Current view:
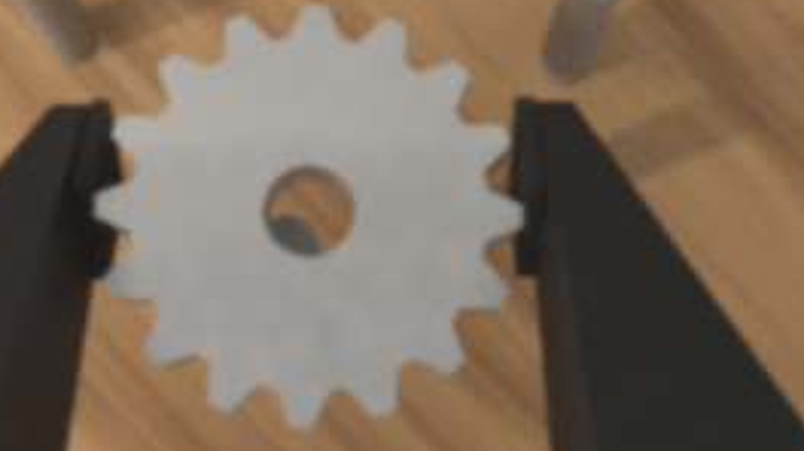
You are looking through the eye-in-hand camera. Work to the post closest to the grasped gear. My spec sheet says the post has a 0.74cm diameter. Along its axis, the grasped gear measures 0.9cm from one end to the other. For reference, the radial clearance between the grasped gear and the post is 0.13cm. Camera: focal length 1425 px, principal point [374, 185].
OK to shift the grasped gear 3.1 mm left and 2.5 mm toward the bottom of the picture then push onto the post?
No. Tilt the grasped gear's tail end 3.9° toward the top of the picture, pivoting on its leading end. Then make that move, and push it straight on.

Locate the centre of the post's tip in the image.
[286, 246]

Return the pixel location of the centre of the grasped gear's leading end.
[312, 222]

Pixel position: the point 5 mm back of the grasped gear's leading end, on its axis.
[310, 216]

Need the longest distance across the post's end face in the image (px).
65 px

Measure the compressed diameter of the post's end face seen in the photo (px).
63 px

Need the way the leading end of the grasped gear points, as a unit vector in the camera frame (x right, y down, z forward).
[0.01, 0.16, 0.99]

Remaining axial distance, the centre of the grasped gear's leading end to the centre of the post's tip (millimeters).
Unclear from nearly end-on: probably 0 to 16 mm. A look from the side would help.

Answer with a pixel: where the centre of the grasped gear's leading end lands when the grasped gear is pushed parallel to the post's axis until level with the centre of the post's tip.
[313, 225]

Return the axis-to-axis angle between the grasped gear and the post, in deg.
3.9°
